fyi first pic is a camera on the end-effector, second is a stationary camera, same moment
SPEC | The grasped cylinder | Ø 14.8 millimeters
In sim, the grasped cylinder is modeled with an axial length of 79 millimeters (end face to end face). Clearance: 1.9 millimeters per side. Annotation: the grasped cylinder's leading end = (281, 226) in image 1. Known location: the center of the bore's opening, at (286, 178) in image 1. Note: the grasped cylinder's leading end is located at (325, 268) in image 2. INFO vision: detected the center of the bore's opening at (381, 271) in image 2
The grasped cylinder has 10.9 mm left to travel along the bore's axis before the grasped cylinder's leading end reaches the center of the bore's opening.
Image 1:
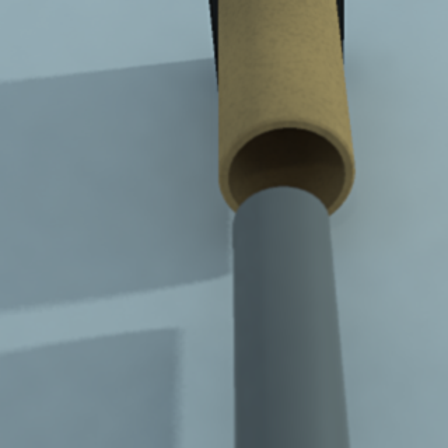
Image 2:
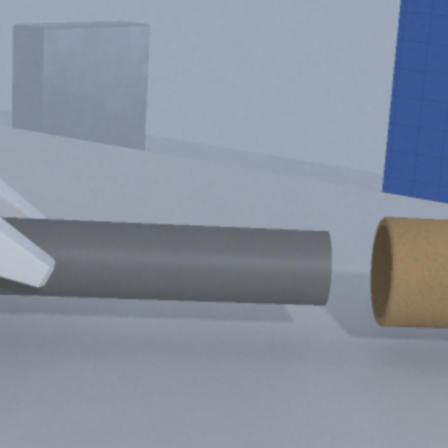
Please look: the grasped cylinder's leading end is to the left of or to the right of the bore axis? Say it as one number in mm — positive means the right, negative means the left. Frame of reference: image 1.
-1
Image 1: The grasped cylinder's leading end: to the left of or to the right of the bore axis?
left
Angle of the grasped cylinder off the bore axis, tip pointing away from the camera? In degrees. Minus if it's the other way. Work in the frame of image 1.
0
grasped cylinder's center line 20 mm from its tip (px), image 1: (285, 323)
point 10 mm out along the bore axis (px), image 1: (289, 221)
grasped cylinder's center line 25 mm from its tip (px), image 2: (199, 263)
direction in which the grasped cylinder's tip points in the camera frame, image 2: [0.99, 0.04, 0.14]
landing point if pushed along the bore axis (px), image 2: (379, 270)
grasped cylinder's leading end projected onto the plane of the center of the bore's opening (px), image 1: (278, 180)
